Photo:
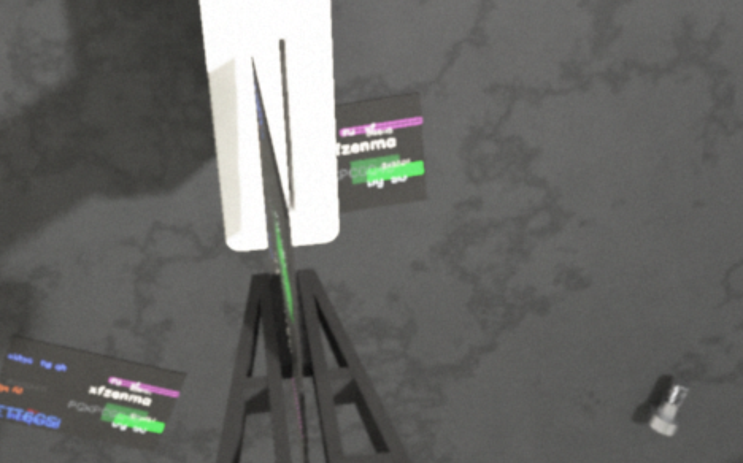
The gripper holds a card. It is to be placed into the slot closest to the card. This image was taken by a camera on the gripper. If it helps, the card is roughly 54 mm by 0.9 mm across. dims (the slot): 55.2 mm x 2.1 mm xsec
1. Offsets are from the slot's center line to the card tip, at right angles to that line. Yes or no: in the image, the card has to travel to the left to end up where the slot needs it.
No
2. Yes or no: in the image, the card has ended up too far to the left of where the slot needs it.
Yes
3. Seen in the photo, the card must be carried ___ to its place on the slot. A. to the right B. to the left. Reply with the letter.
A
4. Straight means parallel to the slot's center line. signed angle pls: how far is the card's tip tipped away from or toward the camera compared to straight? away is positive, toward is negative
+5.5°
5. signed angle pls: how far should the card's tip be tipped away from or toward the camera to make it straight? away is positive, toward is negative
-5.5°
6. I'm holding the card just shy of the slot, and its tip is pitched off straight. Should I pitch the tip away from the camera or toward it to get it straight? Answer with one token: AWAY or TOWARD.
TOWARD
